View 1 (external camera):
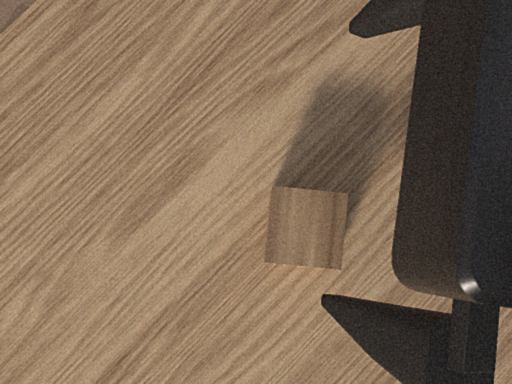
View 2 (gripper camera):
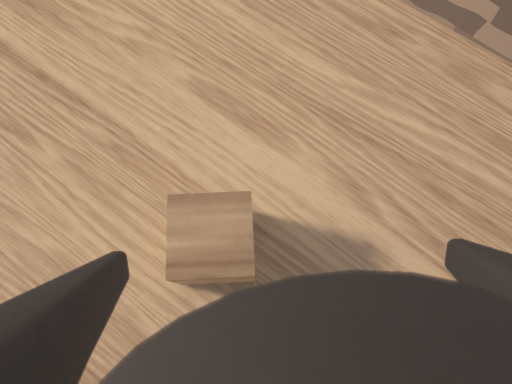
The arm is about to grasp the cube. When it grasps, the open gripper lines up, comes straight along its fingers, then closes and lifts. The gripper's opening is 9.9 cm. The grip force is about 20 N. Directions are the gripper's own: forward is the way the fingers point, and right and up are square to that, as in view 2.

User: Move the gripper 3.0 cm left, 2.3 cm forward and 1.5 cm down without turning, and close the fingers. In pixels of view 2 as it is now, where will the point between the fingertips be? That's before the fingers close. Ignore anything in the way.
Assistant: (203, 269)

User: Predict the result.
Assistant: It's held firmly, and lifts cleanly.

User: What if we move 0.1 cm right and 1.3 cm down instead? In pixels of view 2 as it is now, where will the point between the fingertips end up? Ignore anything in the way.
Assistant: (292, 294)

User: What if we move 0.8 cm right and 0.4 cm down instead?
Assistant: (312, 269)

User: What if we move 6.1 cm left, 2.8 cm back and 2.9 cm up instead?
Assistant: (13, 210)
